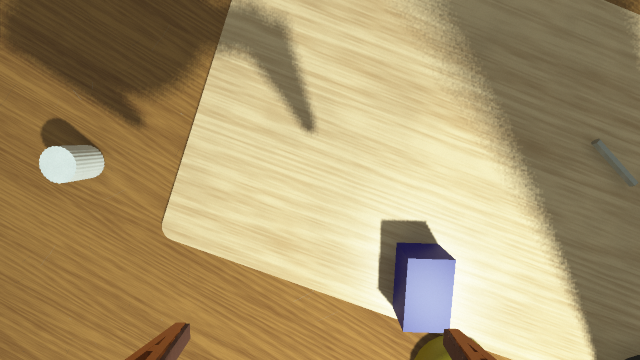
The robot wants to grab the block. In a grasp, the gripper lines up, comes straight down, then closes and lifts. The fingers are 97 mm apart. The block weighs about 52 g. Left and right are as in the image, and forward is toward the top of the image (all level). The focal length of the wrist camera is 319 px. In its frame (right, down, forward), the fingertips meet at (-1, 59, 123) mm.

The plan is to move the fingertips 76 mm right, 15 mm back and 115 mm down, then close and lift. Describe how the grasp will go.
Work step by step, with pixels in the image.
Open fingertips: (355, 257) and (485, 260)
Their height above the table: 11 mm
Way in: clear.
The fingers overlap it by 22 mm from their tips.
Width at the pads: 31 mm
Once gripped, the pads press on it head-on.
Weight: about 52 g
Center of mass: (421, 285), 18 mm horizontally from the middle of where it's gripped
The pads can hold that.
Answer: It's held firmly, and lifts cleanly.
